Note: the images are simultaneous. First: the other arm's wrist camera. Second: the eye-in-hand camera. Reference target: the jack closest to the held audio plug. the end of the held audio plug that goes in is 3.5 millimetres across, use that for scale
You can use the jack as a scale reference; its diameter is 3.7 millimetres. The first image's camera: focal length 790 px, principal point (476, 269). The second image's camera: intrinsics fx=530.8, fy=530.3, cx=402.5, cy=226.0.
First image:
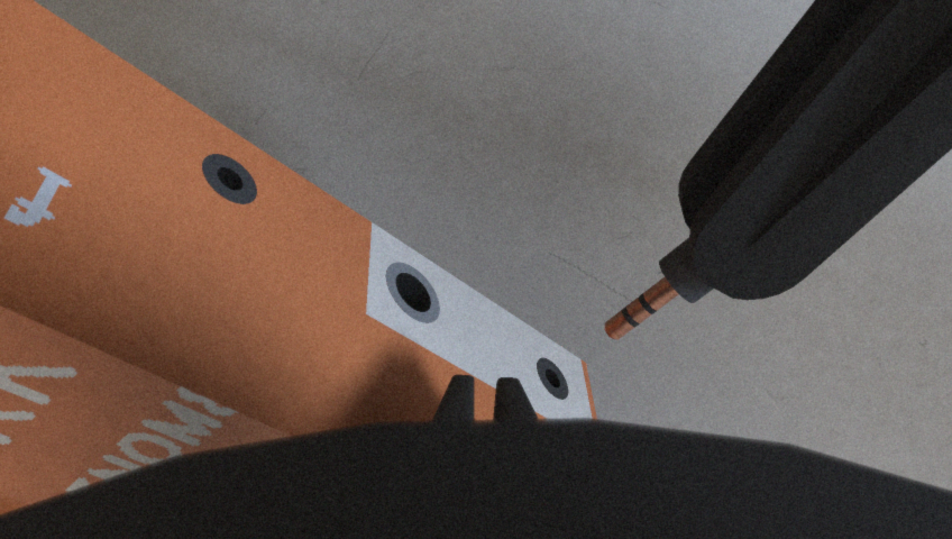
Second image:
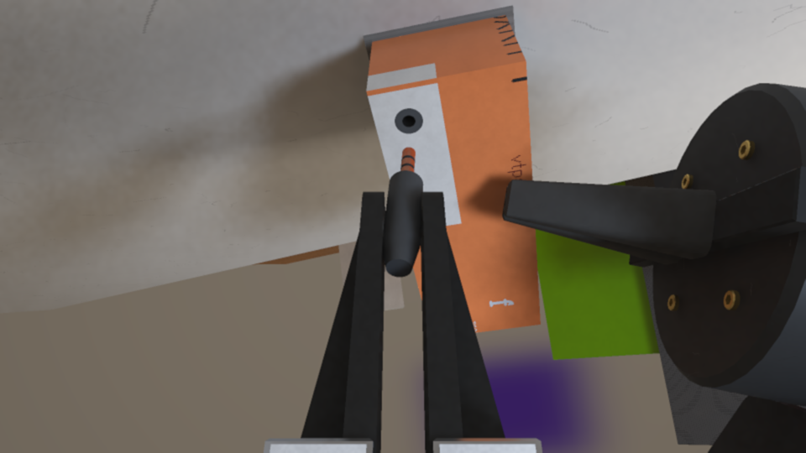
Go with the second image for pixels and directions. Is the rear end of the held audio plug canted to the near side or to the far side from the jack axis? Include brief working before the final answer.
If it were straight, the held audio plug would be seen about 32° from end-on
It's seen about 34° from end-on
Its rear end leans 34 - 32 = 2° to the far side, so its leading end points to the near side
=> far side
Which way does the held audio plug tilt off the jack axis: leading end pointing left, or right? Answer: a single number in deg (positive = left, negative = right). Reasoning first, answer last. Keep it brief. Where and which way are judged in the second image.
Leading end at (409, 151)
30 mm back along its center line: (402, 228)
If it were straight, that would be at (410, 224)
The difference has a component of 8.0 px left
At about 4.53 px/mm, that's 8.0 / 4.53 = 1.8 mm
Its rear end leans asin(1.8 / 30) = 3° that way, so its leading end points right
=> -3
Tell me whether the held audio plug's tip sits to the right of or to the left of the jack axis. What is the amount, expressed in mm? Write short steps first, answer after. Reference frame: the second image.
Leading end at (409, 151), jack at (408, 121)
Gap along the axis ≈ 13.7 mm
Pushed straight in, it lands at (408, 125)
Its miss has a component of 0.3 px left
Scale that way ≈ 3.55 px/mm
Offset = 0.3 / 3.55 = 0.1 mm
=> left, 0.1 mm
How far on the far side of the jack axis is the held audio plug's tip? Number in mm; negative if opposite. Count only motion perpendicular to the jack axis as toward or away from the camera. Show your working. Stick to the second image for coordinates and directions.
The second image: leading end at (409, 151), jack at (408, 121)
The first image: leading end at (609, 332), jack at (552, 378)
Let g be the gap along the axis, d the offset away from the second image's camera, and s the offset to the right in the second image
s ≈ -0.1 mm
In the second image it looks 7.8 mm out along the axis: 0.48 g + 0.88 d = 7.8
In the first image it looks 11.7 mm out along the axis: 0.89 g - 0.27 d - 0.38 s = 11.7
Solving: g = 13.6 mm, d = 1.5 mm
=> 1.5
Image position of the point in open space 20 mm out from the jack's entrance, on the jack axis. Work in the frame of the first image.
(646, 318)
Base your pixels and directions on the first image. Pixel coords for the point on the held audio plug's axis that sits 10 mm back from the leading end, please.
(657, 296)
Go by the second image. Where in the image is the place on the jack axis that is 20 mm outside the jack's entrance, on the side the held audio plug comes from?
(409, 159)
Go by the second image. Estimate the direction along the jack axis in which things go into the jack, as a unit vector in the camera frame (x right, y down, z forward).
[0.00, -0.64, 0.77]
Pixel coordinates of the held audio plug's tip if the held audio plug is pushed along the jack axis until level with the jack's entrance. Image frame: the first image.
(546, 373)
